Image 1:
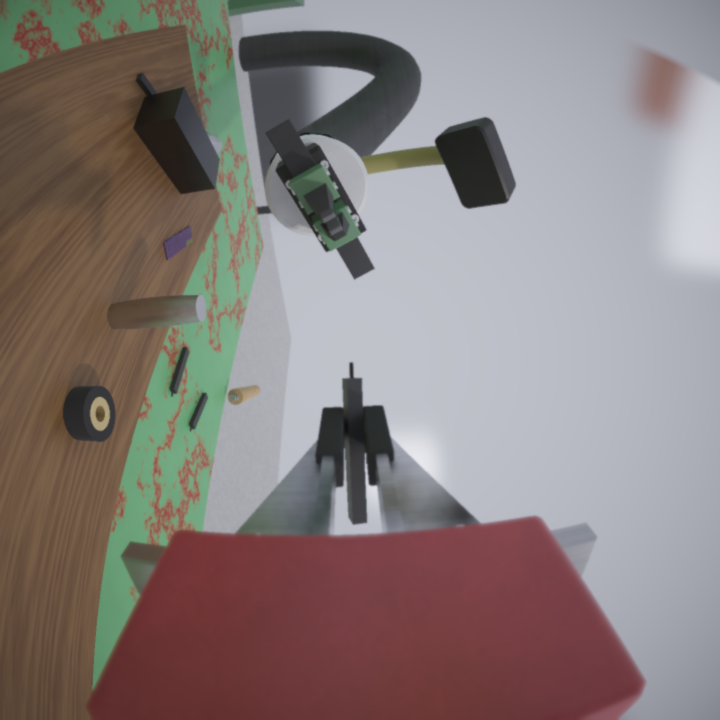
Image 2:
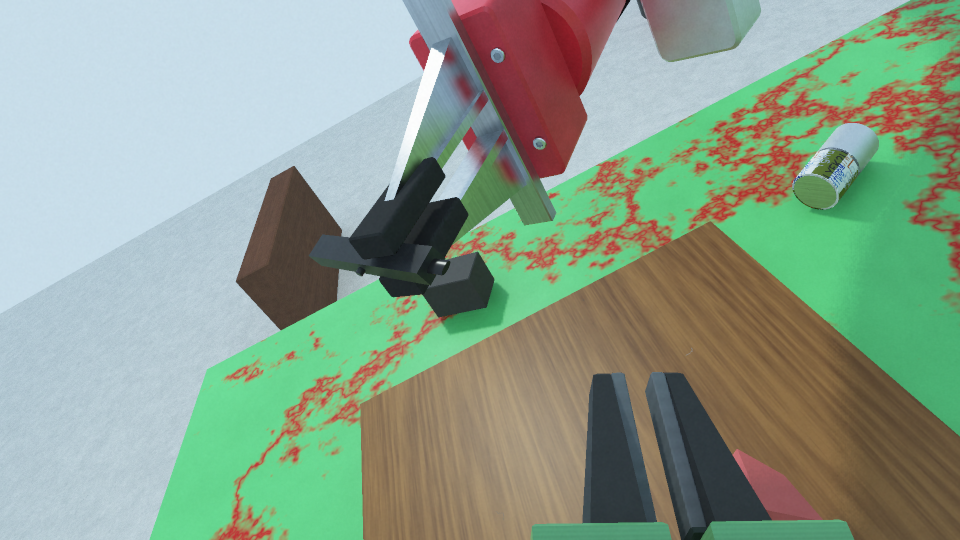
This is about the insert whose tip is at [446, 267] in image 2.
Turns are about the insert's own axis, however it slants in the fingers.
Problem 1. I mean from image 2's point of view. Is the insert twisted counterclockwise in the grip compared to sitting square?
Yes

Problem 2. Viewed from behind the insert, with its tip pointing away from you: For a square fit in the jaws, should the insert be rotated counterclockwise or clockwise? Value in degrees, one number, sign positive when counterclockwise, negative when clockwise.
+13.1
